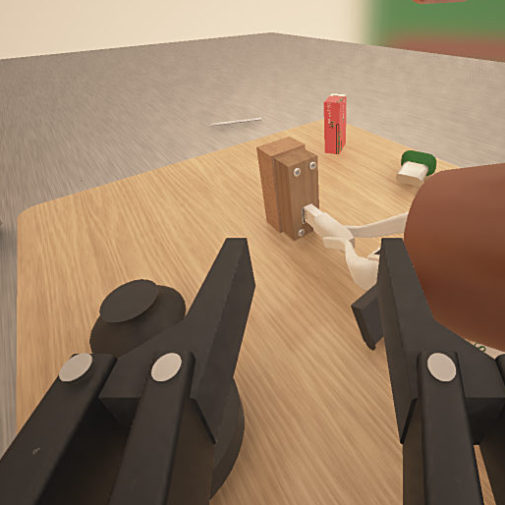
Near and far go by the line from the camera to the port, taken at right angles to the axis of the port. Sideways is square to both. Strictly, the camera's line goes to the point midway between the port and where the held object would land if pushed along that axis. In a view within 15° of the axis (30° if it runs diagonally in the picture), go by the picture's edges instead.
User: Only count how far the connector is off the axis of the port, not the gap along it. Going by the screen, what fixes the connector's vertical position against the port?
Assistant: Bring it lower
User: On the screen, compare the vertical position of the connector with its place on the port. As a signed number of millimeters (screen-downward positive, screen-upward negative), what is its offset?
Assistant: -1.4 mm
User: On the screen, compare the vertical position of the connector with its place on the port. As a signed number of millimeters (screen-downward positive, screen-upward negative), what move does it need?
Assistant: +1.4 mm
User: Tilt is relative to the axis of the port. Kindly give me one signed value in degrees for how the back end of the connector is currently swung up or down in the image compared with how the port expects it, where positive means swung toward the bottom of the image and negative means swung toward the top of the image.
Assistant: +2°
